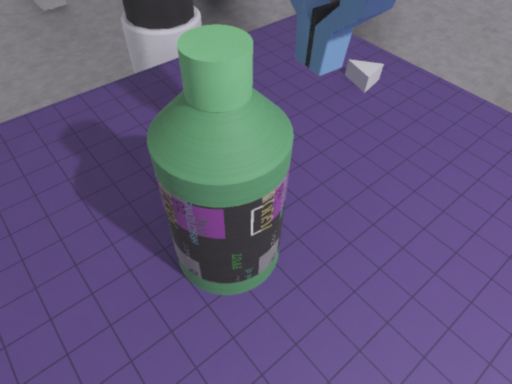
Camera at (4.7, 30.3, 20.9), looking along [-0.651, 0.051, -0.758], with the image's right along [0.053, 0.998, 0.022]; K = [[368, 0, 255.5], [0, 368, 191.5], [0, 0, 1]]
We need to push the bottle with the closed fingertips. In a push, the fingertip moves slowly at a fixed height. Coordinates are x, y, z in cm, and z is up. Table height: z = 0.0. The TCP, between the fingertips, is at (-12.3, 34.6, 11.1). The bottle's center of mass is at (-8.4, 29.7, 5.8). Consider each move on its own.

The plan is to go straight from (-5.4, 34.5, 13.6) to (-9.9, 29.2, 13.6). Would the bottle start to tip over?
Yes.

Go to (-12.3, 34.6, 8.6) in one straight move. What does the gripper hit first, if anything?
Nothing
